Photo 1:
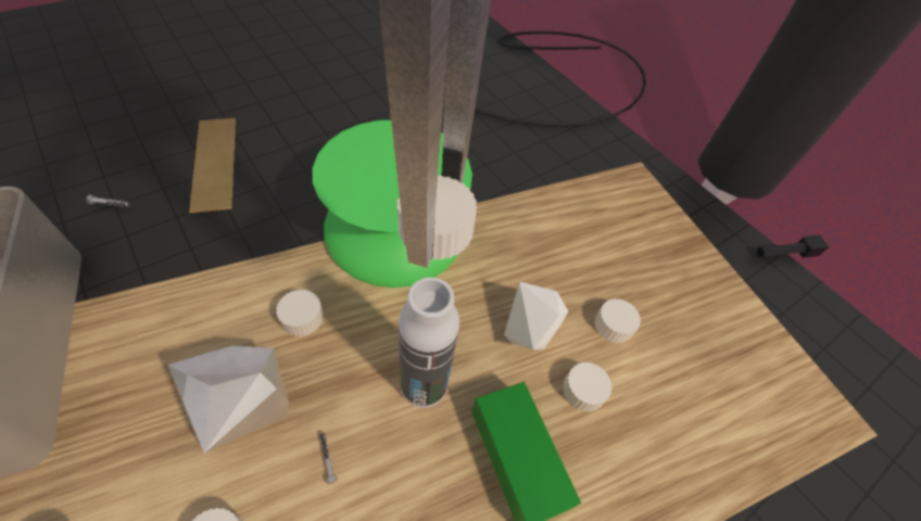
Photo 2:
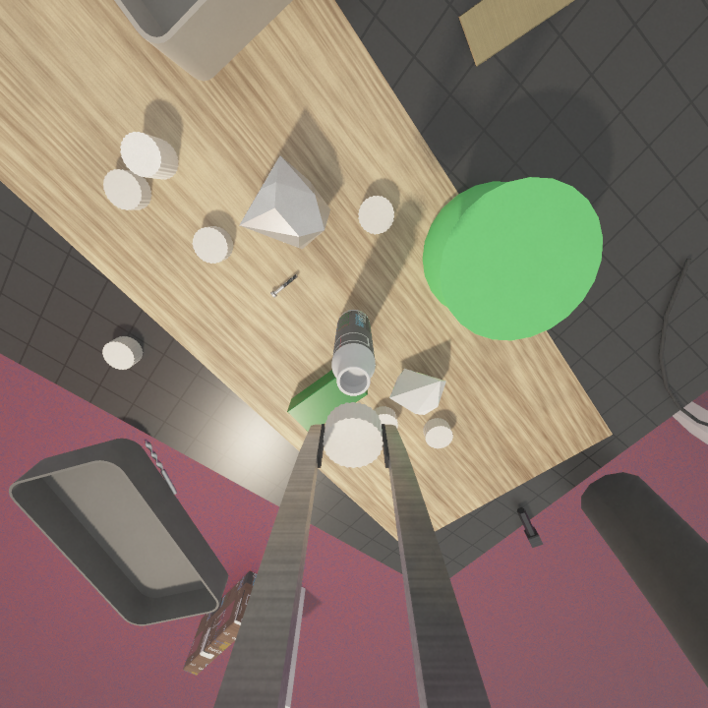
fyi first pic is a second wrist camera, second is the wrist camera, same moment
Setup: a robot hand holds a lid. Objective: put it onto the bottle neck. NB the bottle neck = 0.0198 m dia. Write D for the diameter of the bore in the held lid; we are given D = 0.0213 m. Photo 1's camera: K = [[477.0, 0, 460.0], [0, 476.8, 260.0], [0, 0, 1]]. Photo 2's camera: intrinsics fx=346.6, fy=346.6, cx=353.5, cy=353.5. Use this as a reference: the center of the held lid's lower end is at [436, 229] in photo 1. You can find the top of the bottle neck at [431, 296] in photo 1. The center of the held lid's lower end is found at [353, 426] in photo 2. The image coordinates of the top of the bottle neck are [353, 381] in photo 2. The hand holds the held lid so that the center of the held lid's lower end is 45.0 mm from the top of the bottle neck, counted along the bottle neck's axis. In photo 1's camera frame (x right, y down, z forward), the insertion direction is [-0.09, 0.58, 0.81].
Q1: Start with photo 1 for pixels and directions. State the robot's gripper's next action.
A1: It's lined up and straight, so slide it straight on.
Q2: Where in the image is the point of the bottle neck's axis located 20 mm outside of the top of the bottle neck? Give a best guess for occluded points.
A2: [433, 269]
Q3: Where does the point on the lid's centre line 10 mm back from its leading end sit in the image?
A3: [436, 210]
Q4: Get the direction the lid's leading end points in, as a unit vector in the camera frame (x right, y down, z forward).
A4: [-0.06, 0.58, 0.81]
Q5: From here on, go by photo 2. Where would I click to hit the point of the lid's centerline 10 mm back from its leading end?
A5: [353, 439]
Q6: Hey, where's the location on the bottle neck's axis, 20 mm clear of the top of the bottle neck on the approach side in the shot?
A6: [353, 399]
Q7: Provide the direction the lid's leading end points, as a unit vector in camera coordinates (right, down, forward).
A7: [0.01, -0.38, 0.93]
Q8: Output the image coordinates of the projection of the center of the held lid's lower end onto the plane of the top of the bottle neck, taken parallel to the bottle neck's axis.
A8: [353, 381]
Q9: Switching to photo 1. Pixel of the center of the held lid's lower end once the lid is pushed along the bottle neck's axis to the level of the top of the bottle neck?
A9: [430, 295]
